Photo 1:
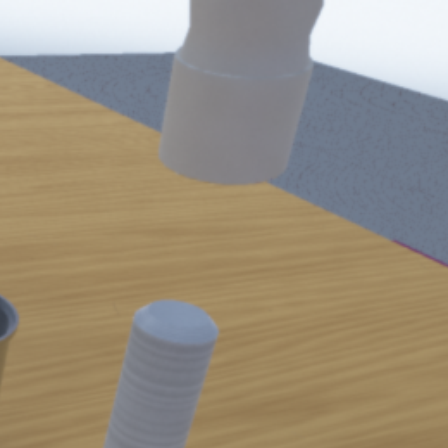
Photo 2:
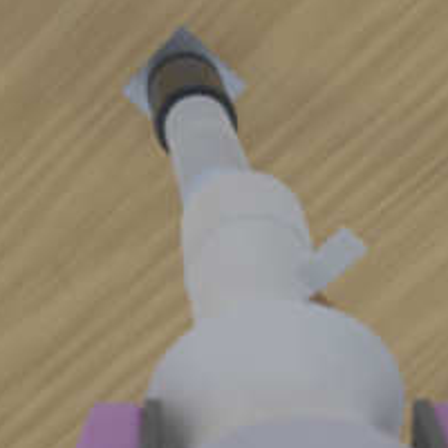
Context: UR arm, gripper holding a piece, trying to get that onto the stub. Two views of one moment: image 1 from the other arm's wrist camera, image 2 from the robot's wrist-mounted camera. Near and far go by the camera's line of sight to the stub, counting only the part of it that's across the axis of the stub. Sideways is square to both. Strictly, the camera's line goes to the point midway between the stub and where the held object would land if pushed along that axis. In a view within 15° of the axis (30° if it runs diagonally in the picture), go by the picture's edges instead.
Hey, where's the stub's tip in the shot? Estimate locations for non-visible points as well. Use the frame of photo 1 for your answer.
(178, 313)
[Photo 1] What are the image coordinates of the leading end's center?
(221, 159)
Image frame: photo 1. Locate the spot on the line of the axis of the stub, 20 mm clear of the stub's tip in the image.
(208, 201)
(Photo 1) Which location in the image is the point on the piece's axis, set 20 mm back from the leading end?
(249, 29)
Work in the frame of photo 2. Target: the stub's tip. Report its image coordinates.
(224, 206)
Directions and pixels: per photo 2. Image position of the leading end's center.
(242, 226)
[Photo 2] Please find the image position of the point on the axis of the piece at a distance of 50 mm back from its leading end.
(272, 403)
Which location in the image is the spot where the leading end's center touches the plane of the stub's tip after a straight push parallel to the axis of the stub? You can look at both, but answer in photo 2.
(225, 180)
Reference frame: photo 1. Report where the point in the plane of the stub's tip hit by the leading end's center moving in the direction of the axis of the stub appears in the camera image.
(183, 302)
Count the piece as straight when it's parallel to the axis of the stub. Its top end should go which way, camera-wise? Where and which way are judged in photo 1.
Away from the camera.
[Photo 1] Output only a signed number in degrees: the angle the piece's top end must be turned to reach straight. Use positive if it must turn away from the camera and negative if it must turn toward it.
7
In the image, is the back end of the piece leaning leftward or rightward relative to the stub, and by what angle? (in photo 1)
Leftward, 3°
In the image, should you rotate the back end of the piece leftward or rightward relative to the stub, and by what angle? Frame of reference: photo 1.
Rightward, 3°
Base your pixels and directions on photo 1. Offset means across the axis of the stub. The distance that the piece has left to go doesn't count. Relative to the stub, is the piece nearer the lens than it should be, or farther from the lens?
Farther
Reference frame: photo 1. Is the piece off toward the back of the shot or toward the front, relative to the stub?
Toward the back
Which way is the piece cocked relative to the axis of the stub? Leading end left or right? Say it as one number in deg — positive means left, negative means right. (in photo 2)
-5
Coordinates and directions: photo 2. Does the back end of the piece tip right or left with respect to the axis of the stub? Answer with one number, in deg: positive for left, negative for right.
5
